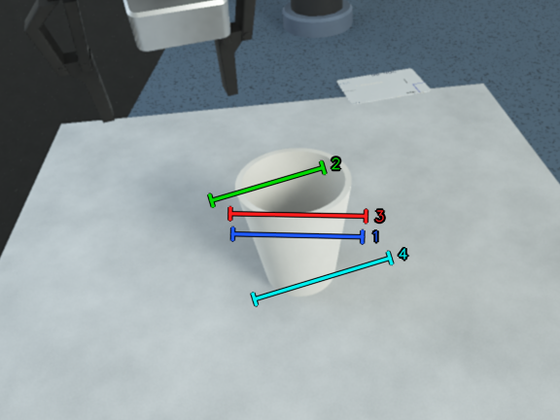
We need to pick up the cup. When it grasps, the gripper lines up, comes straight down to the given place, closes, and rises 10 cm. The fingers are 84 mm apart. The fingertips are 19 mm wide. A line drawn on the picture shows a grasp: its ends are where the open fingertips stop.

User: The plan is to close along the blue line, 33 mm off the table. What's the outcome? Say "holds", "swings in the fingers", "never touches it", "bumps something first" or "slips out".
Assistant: holds
